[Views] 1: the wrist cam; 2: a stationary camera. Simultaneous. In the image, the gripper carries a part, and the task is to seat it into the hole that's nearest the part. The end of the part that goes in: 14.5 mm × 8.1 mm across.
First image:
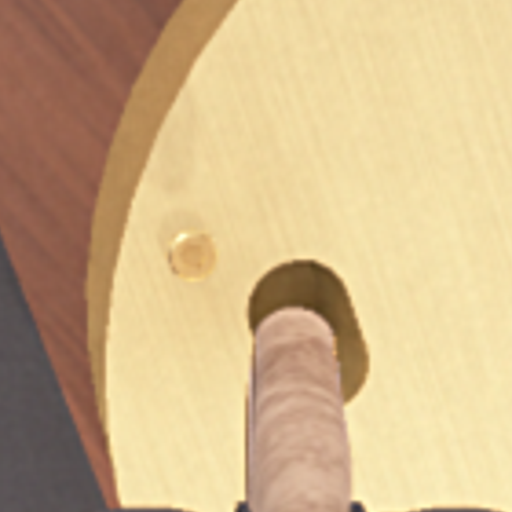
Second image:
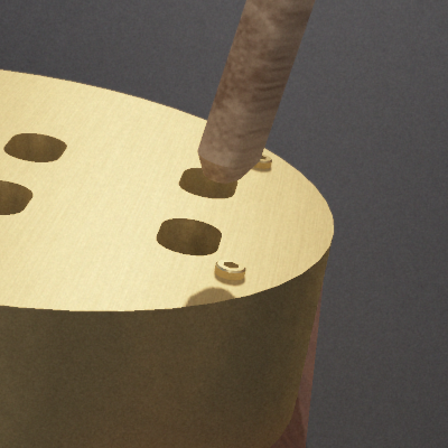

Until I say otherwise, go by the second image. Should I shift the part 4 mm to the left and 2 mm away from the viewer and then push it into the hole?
Not yet. Swing the part's rear end 7 deg to the left, pivoting on its leading end. Twist it 26 deg anticlockwise, as seen from its rear end. Then make that move, and guide it straight in.
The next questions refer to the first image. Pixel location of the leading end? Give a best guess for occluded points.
(288, 367)
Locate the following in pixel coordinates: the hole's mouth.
(308, 338)
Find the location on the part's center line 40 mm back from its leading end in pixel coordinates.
(298, 500)
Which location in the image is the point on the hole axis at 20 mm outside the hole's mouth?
(340, 384)
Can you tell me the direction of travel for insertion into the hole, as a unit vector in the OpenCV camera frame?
[0.00, -0.33, 0.94]
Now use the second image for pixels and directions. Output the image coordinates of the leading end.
(222, 175)
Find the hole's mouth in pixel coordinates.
(189, 236)
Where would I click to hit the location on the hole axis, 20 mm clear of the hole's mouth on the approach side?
(208, 130)
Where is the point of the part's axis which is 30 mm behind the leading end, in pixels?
(276, 14)
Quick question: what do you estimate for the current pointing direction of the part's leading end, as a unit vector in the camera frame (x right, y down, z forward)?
[-0.31, 0.87, 0.38]
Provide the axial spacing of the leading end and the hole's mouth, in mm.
13 mm
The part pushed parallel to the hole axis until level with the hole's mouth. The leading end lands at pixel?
(209, 243)
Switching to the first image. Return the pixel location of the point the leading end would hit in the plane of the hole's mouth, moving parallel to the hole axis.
(270, 338)
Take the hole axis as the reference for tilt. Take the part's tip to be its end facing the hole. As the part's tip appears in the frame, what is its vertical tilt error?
Tip tilted up
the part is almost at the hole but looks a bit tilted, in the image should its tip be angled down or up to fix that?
its tip should be angled down.
